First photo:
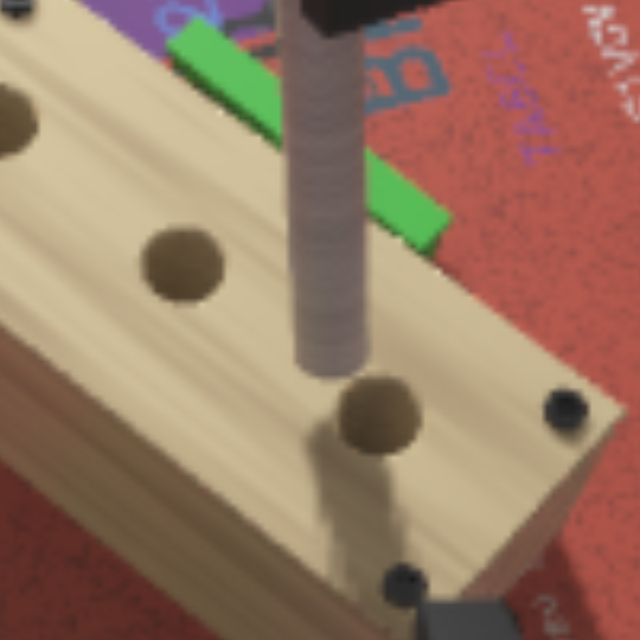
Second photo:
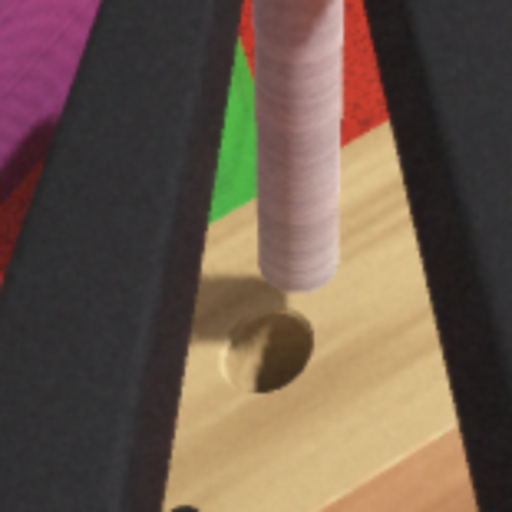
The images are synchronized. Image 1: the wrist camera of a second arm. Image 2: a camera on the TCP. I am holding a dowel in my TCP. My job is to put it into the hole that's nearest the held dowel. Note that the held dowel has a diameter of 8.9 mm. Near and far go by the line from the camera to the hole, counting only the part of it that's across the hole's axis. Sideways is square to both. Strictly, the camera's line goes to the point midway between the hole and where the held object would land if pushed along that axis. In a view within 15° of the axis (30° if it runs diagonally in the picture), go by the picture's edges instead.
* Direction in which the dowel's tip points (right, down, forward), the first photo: [0.13, 0.62, 0.78]
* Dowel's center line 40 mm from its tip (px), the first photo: x=321, y=78
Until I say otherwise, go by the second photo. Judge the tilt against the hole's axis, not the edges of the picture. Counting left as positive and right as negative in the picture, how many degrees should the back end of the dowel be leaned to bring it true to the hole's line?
18°
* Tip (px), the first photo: x=331, y=353
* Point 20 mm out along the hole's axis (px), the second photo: x=203, y=237
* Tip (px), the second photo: x=297, y=260
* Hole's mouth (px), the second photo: x=266, y=349
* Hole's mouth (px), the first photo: x=380, y=416
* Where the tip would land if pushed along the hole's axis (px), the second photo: x=320, y=304
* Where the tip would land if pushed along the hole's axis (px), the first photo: x=322, y=386
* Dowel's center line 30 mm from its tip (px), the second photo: x=298, y=62
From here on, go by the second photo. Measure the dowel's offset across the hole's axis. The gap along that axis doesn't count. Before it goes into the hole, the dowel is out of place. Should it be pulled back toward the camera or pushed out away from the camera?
Pulled back
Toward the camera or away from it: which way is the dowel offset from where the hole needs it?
Away
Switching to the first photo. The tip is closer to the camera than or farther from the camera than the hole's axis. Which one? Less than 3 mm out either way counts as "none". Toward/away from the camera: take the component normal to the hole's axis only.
none
